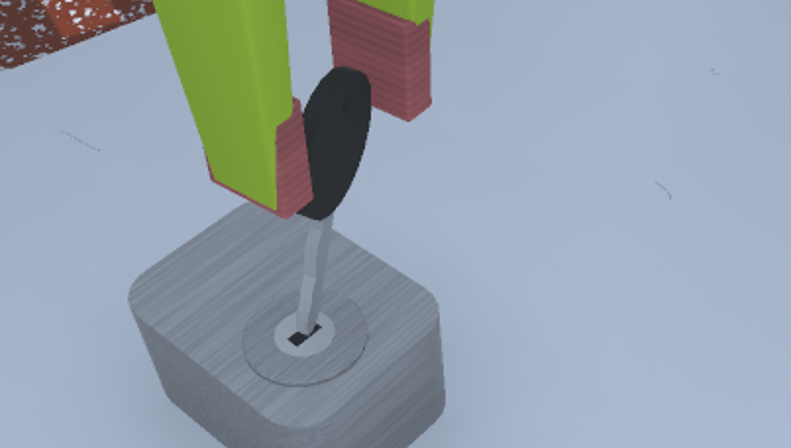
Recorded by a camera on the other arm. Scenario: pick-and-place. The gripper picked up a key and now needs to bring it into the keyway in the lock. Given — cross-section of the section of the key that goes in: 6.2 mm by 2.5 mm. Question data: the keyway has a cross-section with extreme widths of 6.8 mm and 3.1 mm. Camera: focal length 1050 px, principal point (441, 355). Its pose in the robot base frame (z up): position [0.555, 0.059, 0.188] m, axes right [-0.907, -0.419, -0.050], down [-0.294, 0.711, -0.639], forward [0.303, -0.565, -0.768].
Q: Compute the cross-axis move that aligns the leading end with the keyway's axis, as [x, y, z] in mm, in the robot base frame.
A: [0.2, 0.0, 0.0]
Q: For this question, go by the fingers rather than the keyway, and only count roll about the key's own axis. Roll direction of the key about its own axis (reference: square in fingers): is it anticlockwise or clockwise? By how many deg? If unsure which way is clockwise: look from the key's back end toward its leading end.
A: Anticlockwise, 15 degrees
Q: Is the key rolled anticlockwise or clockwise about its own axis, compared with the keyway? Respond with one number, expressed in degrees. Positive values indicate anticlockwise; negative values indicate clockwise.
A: 21
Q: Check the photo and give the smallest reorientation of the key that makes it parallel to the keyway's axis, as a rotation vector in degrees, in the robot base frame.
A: [-20, 6, 0]
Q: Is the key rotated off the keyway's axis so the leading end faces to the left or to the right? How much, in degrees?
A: Left, 17 degrees
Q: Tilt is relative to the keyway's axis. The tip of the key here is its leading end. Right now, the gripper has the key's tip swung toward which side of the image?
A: Left
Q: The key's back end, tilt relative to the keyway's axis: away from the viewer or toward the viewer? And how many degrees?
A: Away, 12 degrees
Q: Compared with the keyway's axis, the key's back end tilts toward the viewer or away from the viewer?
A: Away
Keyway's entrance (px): (304, 333)
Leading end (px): (304, 331)
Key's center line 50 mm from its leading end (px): (338, 93)
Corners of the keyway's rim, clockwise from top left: (286, 339), (311, 319), (322, 327), (297, 347)
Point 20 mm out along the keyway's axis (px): (288, 262)
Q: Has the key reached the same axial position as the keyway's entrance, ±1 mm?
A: Yes
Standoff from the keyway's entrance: 0.6 mm
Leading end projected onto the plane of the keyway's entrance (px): (305, 333)
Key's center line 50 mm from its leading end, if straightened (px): (258, 129)
